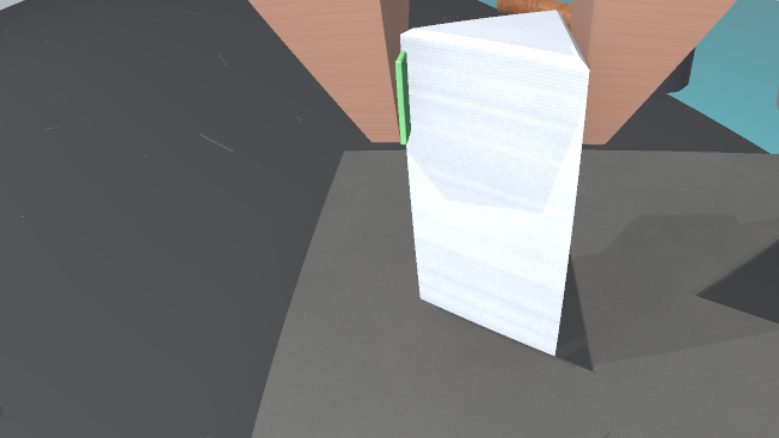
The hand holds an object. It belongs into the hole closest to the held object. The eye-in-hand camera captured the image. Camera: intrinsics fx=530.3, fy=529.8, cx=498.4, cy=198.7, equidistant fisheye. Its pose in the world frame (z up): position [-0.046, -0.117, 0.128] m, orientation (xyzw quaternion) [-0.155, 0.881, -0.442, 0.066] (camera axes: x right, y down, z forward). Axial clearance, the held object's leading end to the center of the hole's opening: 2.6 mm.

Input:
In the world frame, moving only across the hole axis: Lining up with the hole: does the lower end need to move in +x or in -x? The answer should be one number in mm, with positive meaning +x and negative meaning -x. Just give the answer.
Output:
-5
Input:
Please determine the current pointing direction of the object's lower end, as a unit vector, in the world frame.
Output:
[-0.02, 0.05, -1.00]
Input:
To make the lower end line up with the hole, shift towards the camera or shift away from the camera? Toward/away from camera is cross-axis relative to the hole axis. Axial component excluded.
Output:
Away
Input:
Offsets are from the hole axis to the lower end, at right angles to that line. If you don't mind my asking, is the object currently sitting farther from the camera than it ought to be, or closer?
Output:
closer
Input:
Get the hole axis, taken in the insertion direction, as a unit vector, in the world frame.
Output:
[0.00, 0.00, -1.00]
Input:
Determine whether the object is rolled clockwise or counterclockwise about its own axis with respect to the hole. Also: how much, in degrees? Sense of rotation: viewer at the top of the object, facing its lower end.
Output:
1 deg clockwise
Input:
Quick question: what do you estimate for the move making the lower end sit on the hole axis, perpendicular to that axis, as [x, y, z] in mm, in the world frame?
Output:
[-4.9, -5.7, 0.0]
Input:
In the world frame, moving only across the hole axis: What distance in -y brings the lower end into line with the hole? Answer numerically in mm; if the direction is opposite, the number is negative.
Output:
6
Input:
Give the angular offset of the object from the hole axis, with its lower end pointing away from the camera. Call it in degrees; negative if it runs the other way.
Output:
-3
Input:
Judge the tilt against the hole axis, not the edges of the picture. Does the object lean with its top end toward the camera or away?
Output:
away
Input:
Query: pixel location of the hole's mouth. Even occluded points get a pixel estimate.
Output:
(531, 299)
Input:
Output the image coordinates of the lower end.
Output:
(505, 303)
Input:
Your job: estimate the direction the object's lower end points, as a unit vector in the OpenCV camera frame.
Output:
[-0.02, 0.83, 0.55]
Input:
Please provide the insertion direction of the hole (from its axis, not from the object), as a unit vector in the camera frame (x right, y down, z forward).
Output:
[-0.02, 0.80, 0.60]
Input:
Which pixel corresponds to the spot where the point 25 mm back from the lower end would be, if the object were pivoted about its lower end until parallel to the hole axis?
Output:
(509, 222)
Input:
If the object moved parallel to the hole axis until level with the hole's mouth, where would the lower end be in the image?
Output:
(505, 310)
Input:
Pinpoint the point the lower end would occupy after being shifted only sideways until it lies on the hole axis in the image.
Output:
(532, 292)
